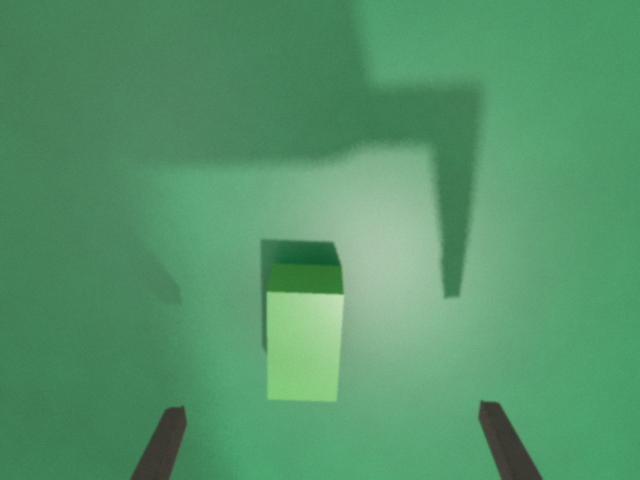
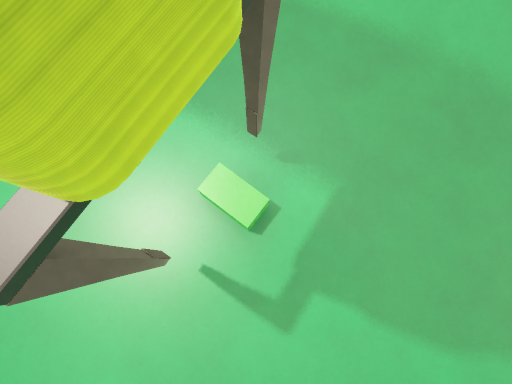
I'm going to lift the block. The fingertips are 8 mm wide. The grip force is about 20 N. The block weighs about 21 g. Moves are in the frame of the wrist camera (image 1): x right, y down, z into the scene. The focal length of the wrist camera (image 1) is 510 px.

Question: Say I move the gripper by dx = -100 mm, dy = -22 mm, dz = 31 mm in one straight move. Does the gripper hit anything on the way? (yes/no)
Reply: yes

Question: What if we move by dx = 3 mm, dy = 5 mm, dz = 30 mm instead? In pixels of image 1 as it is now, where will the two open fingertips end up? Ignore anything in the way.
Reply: [213, 400] and [461, 395]

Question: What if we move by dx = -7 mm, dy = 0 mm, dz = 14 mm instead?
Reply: [177, 399] and [445, 394]

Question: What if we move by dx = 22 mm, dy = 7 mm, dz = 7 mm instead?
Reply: [257, 428] and [539, 423]

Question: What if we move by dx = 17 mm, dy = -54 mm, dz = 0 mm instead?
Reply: [240, 243] and [534, 236]
